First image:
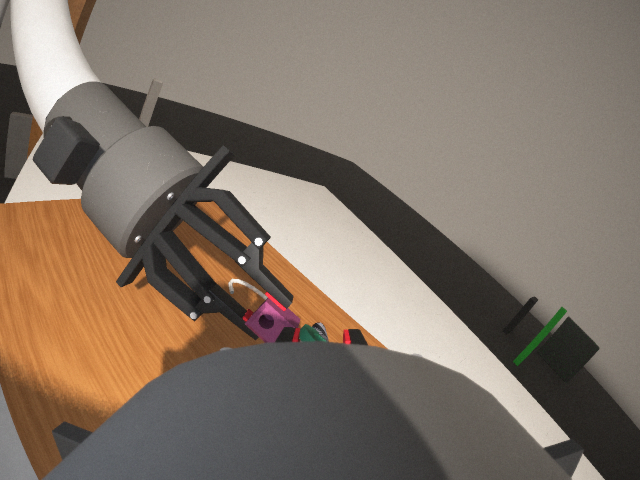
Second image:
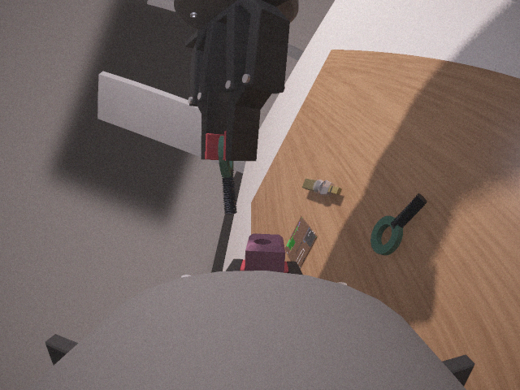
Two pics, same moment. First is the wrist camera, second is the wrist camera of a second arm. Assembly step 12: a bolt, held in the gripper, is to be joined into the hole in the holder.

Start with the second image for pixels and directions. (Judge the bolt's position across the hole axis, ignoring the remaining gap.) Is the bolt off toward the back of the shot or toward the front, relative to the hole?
Toward the back
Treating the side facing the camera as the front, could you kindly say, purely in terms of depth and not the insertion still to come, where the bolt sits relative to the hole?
Behind it
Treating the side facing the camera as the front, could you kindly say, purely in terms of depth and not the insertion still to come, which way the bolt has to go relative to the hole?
Toward the front
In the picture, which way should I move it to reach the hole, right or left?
right
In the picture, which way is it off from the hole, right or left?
left
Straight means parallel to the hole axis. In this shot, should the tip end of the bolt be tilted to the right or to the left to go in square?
It should be tilted to the left.
